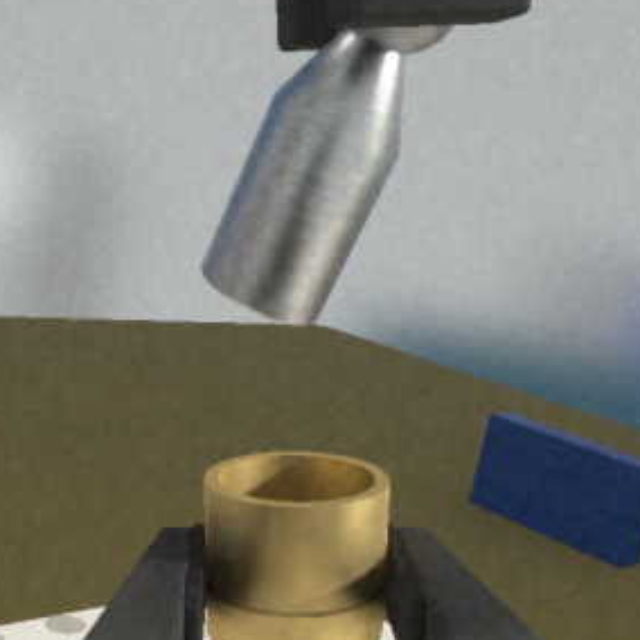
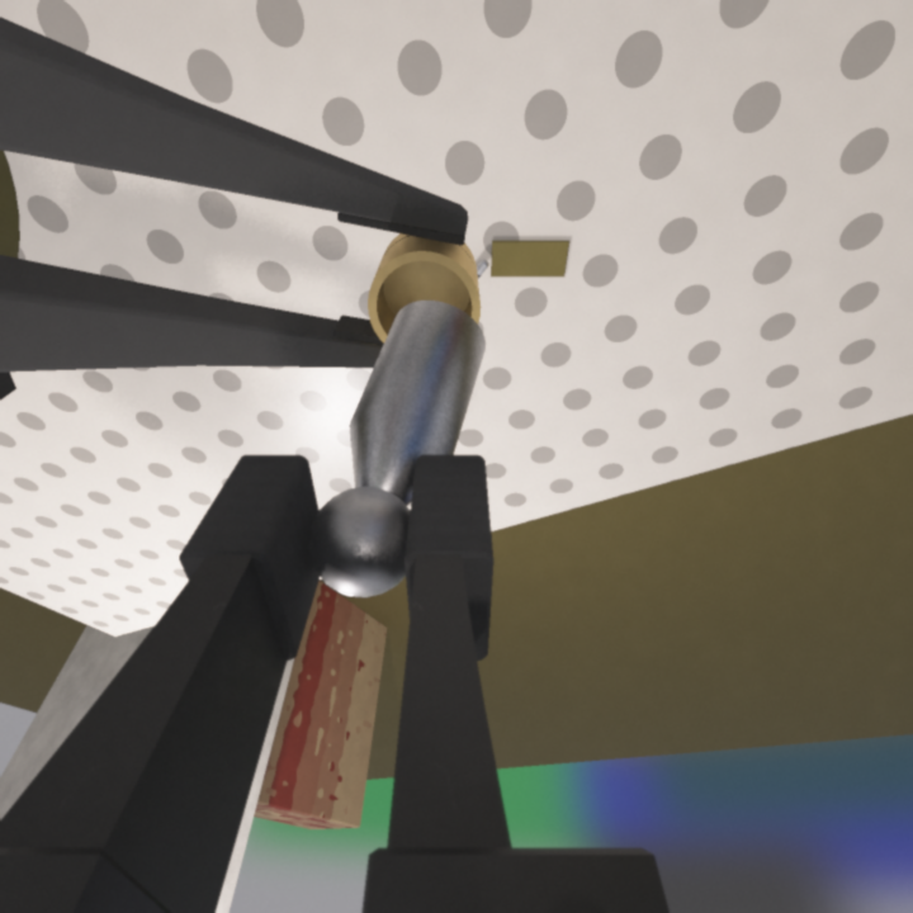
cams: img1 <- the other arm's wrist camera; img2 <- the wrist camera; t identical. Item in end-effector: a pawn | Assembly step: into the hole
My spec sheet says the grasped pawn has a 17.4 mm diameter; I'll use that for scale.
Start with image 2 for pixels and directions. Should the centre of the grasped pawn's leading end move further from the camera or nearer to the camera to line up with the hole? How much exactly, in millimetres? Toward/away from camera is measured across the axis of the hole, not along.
Further, 5.3 mm

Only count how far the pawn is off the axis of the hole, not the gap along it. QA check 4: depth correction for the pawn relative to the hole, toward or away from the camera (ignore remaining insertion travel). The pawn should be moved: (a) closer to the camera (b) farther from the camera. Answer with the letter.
b

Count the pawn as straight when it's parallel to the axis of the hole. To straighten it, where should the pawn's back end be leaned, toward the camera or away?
It should be leaned toward the camera.

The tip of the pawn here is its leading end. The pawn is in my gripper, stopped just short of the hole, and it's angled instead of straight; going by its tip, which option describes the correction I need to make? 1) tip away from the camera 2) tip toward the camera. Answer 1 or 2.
1

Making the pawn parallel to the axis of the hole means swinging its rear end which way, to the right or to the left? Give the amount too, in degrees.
Right, 12°
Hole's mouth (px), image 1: [296, 477]
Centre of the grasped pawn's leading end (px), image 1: [258, 294]
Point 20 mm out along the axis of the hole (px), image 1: [299, 334]
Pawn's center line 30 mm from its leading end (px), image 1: [359, 76]
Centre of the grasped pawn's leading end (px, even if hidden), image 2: [440, 335]
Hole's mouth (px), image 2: [424, 310]
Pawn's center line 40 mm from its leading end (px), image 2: [367, 534]
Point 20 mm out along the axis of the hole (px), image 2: [419, 348]
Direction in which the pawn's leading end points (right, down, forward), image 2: [0.25, -0.84, 0.49]
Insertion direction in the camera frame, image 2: [0.00, -0.61, 0.79]
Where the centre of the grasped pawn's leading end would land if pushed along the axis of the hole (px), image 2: [443, 289]
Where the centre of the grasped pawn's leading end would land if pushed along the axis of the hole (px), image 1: [257, 469]

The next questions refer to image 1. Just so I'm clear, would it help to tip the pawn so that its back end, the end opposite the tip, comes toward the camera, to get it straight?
No

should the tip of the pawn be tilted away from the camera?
no
